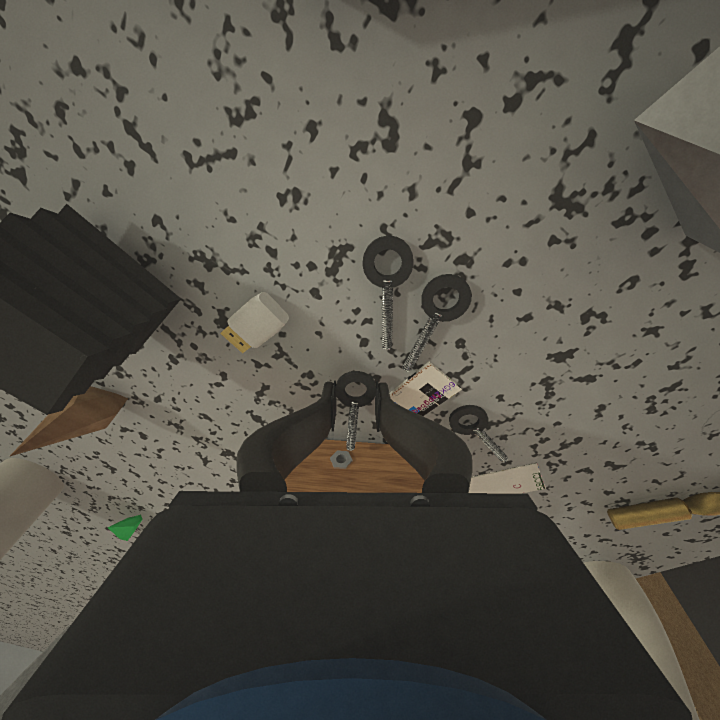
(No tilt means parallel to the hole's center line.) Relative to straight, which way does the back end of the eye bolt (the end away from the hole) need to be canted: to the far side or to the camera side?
Camera side

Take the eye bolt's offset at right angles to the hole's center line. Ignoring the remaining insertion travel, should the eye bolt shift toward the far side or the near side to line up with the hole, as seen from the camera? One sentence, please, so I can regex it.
It should shift toward the near side.

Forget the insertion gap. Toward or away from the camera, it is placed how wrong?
Too far away from the camera

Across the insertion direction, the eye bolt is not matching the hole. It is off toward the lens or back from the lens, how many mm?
Back from the lens, 3 mm.

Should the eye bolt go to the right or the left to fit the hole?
It should go to the left.

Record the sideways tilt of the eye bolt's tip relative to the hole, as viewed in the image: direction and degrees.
Left, 5°

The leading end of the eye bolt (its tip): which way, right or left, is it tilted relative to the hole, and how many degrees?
Left, 5°
